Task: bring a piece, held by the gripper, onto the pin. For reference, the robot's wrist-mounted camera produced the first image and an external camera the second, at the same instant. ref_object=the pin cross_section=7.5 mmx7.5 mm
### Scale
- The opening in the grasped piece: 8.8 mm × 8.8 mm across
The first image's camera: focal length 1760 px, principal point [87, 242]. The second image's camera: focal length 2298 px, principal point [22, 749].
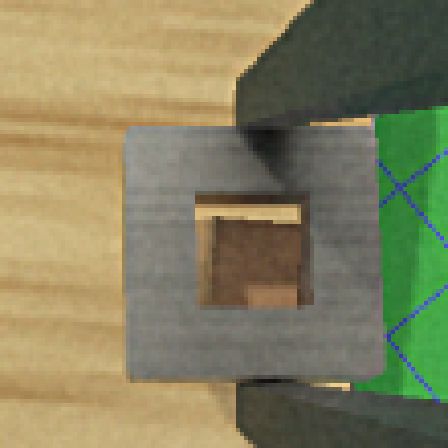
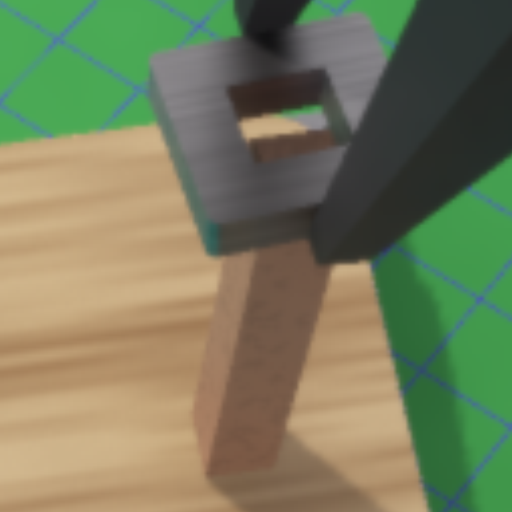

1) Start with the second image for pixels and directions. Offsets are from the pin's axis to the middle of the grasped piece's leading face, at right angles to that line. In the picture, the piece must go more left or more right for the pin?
More right
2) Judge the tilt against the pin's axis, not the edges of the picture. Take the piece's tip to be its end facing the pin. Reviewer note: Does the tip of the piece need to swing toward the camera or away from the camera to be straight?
The tip needs to swing 9.4° away from the camera.
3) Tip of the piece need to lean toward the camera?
No
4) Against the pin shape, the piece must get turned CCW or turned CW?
CW
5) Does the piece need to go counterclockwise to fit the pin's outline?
No
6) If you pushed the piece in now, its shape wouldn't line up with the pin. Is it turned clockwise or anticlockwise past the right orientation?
It's turned anticlockwise past it.
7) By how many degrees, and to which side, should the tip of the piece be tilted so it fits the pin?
4.7° to the left
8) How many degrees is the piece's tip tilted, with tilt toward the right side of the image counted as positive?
4.7°
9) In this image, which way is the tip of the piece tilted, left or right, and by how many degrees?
Right, 4.7 degrees
